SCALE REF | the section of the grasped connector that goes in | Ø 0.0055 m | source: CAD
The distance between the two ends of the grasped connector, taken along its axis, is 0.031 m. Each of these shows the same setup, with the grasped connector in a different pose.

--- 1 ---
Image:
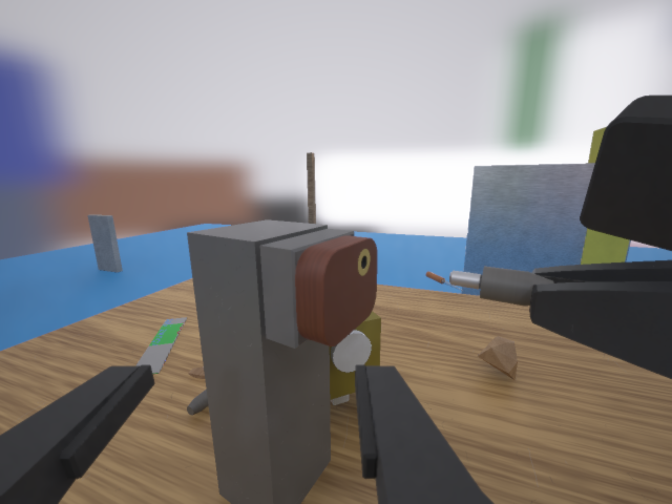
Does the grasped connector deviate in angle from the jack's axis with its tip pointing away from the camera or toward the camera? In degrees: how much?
0°
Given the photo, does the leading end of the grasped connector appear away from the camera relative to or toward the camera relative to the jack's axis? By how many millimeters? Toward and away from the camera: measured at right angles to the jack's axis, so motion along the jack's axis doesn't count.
Toward, 1 mm
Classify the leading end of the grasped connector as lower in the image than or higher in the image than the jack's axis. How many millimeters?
Lower, 1 mm
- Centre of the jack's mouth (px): [364, 262]
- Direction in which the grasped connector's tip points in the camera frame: [-0.85, -0.12, 0.51]
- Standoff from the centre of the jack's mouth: 37 mm

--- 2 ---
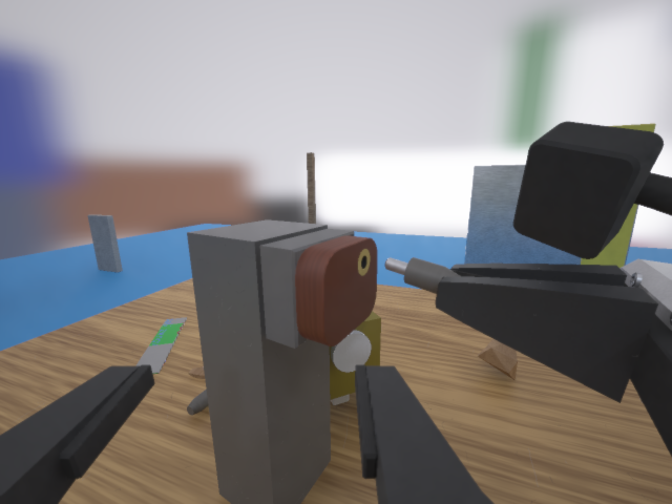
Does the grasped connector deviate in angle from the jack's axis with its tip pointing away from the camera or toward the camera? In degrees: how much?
Away, 2°
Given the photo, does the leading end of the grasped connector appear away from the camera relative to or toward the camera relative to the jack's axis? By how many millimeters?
Away, 6 mm
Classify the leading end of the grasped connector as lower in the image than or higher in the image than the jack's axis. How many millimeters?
Higher, 1 mm
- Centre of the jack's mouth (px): [364, 262]
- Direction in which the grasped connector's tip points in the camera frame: [-0.81, -0.27, 0.53]
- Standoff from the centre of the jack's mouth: 8 mm

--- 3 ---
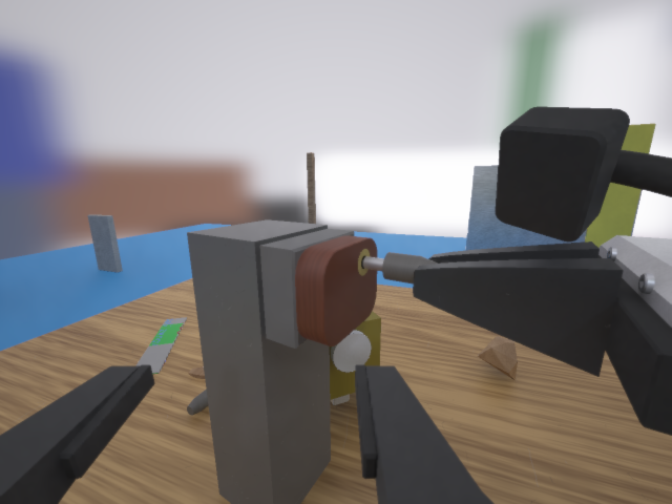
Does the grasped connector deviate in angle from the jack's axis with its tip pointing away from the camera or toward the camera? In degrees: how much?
0°
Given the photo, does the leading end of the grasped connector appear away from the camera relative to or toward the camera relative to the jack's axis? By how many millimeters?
0 mm
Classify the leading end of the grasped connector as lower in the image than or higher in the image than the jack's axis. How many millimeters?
0 mm
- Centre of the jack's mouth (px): [364, 262]
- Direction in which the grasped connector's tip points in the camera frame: [-0.85, -0.12, 0.51]
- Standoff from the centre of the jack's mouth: 0 mm

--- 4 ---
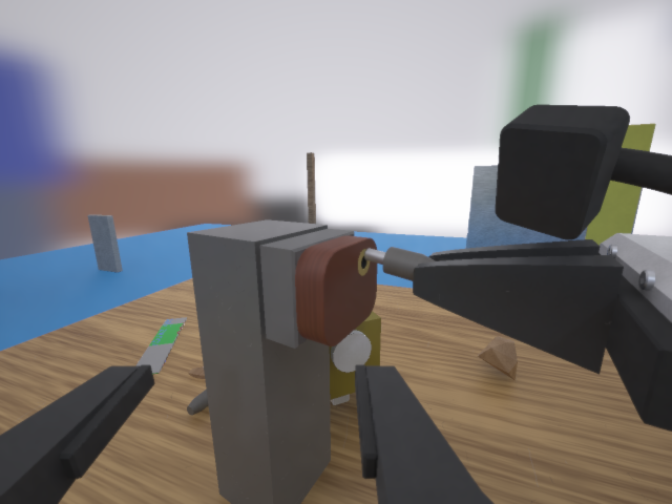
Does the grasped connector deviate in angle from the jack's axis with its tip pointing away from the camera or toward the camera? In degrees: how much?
Away, 2°
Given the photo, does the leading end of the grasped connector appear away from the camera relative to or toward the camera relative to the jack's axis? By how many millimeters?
0 mm
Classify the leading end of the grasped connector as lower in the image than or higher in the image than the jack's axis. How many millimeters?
Higher, 4 mm
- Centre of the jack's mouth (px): [364, 262]
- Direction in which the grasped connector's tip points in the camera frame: [-0.81, -0.23, 0.53]
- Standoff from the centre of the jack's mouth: 0 mm

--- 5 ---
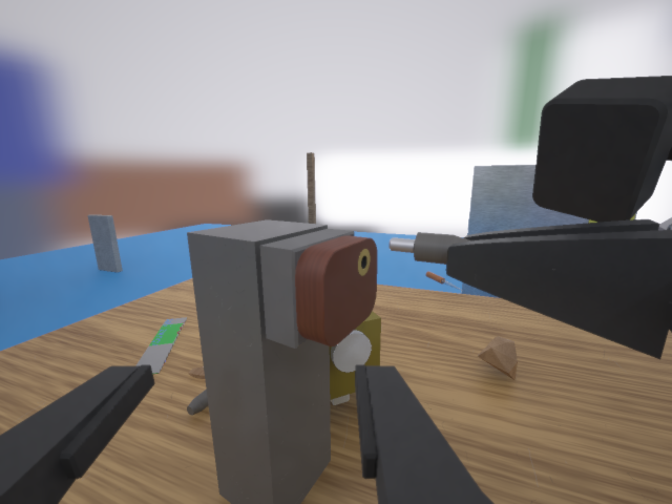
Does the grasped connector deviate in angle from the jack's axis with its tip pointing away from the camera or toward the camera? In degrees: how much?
Toward, 6°
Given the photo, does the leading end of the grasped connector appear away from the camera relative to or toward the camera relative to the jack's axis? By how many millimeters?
Toward, 2 mm
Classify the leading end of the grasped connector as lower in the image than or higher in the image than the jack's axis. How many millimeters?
Higher, 9 mm
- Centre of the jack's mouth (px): [364, 262]
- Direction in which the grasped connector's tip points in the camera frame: [-0.90, -0.10, 0.42]
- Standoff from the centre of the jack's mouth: 12 mm

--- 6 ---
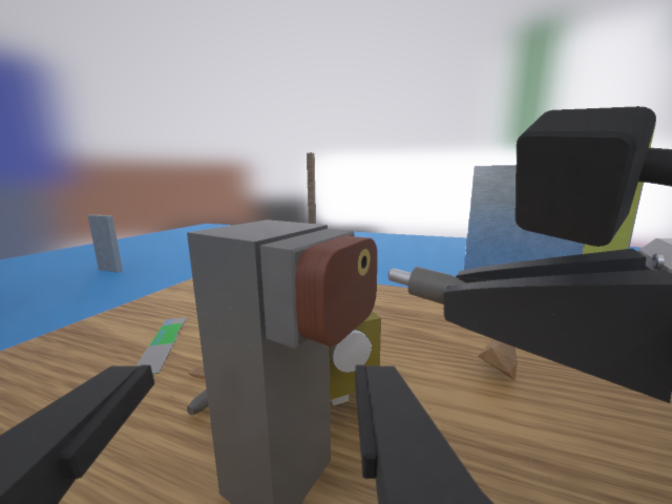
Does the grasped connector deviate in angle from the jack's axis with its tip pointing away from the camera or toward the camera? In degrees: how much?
Away, 5°
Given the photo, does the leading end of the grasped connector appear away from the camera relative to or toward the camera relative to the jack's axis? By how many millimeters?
Away, 2 mm
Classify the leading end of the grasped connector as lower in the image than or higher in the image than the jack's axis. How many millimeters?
Lower, 3 mm
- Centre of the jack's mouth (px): [364, 262]
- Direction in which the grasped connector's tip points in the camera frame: [-0.79, -0.20, 0.58]
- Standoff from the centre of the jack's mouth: 12 mm

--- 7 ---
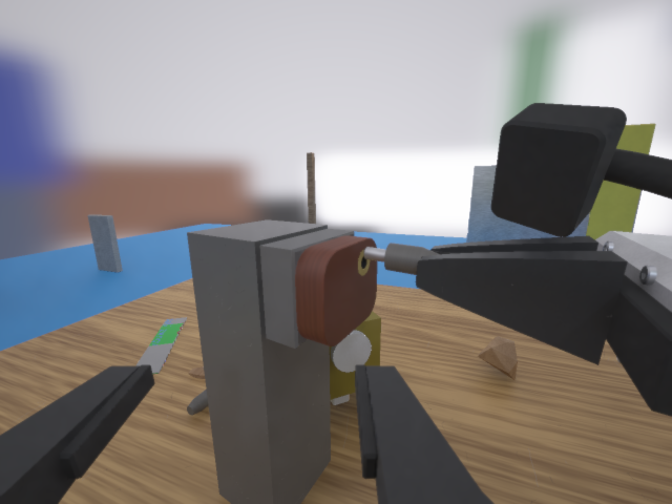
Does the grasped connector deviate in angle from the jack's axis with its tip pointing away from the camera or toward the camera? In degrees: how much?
Toward, 3°
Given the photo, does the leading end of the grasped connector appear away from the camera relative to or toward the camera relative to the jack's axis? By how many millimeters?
Toward, 1 mm
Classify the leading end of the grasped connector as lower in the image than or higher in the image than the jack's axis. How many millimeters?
Higher, 4 mm
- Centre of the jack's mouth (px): [364, 262]
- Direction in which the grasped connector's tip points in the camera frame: [-0.88, -0.14, 0.46]
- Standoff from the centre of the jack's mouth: 0 mm

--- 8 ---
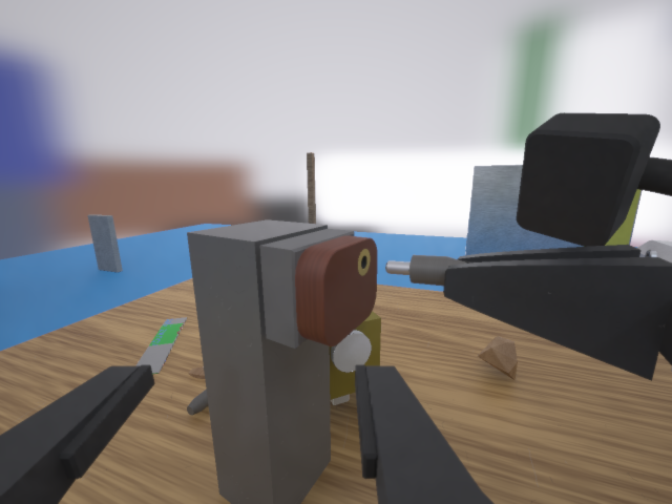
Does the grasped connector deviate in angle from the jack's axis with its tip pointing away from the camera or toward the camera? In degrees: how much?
Toward, 4°
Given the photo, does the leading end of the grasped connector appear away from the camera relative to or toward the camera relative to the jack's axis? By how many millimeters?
Away, 1 mm
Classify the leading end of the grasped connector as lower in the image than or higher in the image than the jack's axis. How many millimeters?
Lower, 1 mm
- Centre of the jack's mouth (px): [364, 262]
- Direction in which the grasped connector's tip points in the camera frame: [-0.89, -0.05, 0.45]
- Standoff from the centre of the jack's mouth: 10 mm
